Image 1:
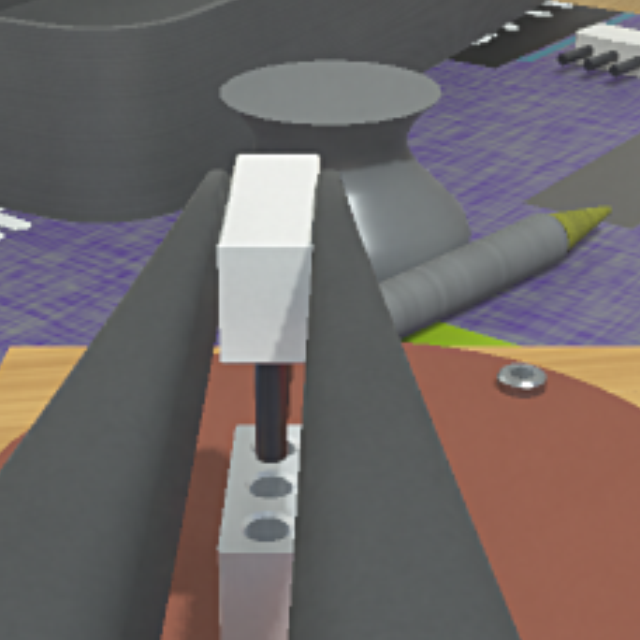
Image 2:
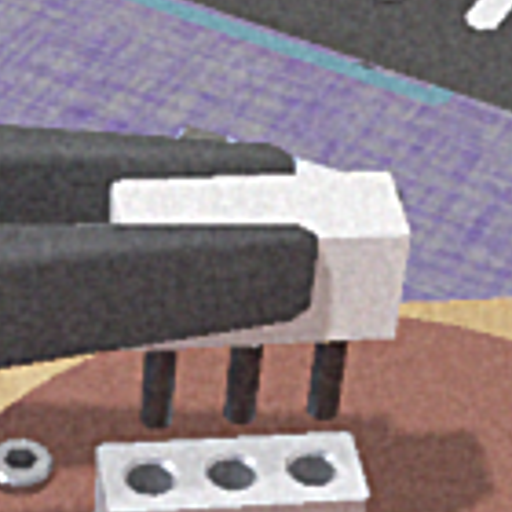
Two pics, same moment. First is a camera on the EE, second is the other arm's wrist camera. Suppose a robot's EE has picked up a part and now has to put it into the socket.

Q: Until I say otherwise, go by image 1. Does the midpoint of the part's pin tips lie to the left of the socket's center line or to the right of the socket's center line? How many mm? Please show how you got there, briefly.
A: Bottom at [275, 415], socket at [271, 484]
Gap along the axis ≈ 8.1 mm
Pushed straight in, it lands at [276, 484]
Its miss has a component of 5.0 px to the right
Scale that way ≈ 9.38 px/mm
Offset = 5.0 / 9.38 = 0.5 mm
Answer: Right, 0.5 mm
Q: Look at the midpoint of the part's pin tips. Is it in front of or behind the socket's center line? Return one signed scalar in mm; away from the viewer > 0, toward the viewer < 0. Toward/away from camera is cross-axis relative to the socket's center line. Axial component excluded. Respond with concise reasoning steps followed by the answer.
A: Image 1: bottom at [275, 415], socket at [271, 484]
Image 2: bottom at [239, 414], socket at [232, 471]
Let g be the gap along the axis, d the offset away from image 1's camera, and s the offset to the right in image 1
s ≈ 0.5 mm
In image 1 it looks 6.9 mm out along the axis: 0.86 g + 0.51 d = 6.9
In image 2 it looks 0.1 mm across the axis (right is positive): 0.96 d + 0.29 s = 0.1
Solving: g = 8.1 mm, d = 0.0 mm
Answer: 0.0
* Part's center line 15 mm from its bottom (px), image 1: [273, 283]
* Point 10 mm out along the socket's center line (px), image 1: [270, 398]
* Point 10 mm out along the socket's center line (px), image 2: [241, 395]
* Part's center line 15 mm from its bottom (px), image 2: [252, 291]
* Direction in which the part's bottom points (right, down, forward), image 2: [-0.07, 0.71, 0.70]
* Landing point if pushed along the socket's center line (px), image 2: [232, 475]
